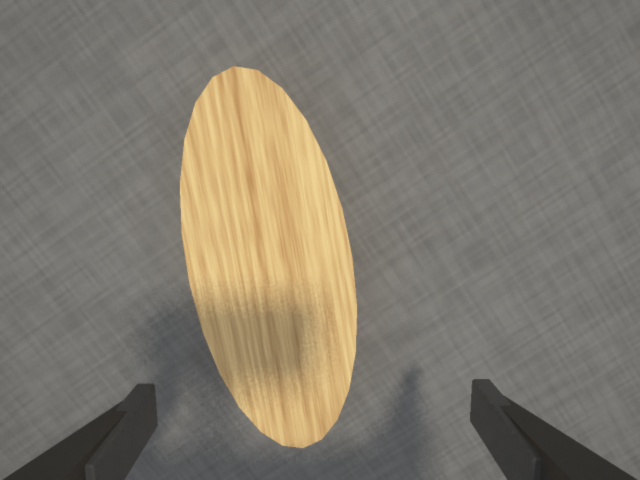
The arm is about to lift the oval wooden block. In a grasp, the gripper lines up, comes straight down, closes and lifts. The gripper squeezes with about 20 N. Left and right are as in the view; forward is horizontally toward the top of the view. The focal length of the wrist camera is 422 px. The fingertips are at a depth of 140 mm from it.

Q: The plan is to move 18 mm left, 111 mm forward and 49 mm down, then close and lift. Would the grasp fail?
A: Yes.
